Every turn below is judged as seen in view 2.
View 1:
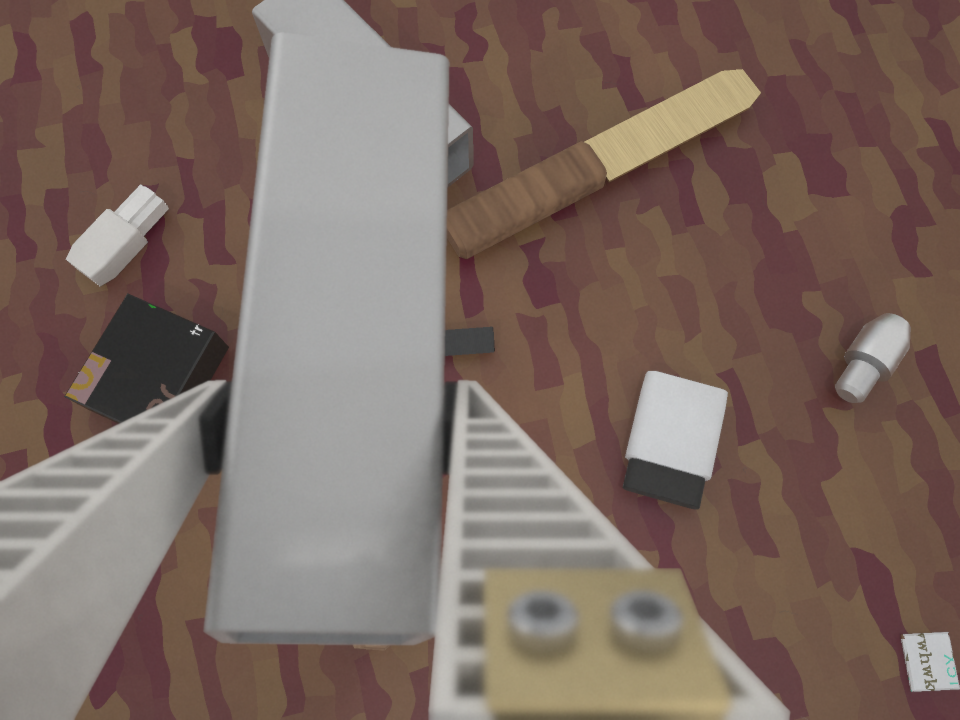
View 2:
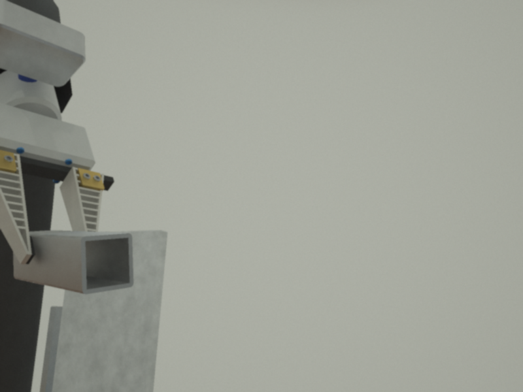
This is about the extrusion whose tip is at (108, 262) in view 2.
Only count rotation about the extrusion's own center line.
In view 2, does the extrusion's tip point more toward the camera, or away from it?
toward

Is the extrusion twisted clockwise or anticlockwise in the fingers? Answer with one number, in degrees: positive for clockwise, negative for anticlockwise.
-11

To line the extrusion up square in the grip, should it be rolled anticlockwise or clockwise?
clockwise
